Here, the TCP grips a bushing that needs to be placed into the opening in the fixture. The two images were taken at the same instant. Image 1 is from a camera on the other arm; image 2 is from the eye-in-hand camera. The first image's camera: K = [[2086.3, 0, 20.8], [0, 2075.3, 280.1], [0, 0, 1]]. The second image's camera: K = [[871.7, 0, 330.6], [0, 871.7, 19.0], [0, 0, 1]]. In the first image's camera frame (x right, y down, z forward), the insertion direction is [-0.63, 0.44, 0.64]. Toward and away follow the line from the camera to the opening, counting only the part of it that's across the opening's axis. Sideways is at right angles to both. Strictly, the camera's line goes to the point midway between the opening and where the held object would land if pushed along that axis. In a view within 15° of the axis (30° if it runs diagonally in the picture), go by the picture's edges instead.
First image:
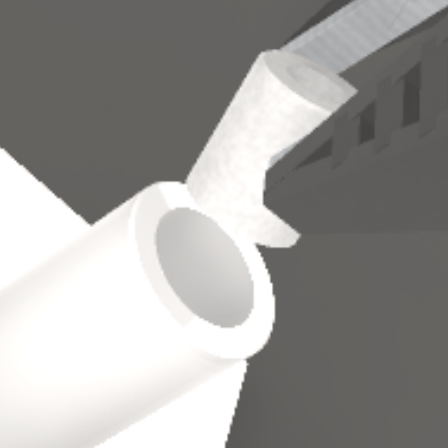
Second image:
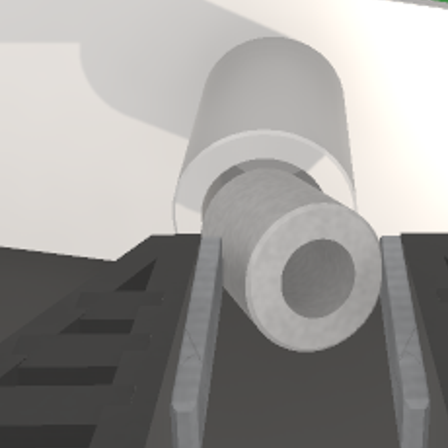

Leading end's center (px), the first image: (241, 209)
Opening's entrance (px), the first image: (205, 267)
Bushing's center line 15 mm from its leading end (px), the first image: (314, 89)
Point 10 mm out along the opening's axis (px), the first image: (273, 224)
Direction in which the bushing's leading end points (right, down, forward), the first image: [-0.43, 0.78, 0.45]
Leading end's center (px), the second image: (262, 230)
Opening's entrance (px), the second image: (265, 215)
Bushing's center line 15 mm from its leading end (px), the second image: (316, 276)
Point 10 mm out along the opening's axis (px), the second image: (261, 266)
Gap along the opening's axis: 9 mm
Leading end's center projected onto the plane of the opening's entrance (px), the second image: (265, 188)
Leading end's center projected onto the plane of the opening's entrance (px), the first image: (181, 248)
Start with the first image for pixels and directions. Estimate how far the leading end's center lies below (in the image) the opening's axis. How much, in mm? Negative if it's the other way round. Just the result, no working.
-3
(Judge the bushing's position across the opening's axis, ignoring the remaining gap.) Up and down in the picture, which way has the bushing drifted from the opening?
Up
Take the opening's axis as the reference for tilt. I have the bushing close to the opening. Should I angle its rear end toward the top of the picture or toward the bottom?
Bottom
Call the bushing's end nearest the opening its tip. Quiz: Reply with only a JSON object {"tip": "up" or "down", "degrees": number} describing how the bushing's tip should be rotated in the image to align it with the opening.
{"tip": "up", "degrees": 24}
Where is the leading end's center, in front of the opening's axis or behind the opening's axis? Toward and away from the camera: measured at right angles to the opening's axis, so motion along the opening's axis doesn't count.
In front
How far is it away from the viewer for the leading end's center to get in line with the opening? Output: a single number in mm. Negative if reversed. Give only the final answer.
2
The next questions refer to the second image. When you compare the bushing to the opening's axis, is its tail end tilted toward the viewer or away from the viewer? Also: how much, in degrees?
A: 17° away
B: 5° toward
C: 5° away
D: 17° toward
D
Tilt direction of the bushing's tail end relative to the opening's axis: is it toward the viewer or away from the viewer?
Toward
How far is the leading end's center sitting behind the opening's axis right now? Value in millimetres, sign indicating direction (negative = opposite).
-4
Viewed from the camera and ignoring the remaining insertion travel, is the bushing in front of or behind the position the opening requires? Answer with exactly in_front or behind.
in_front
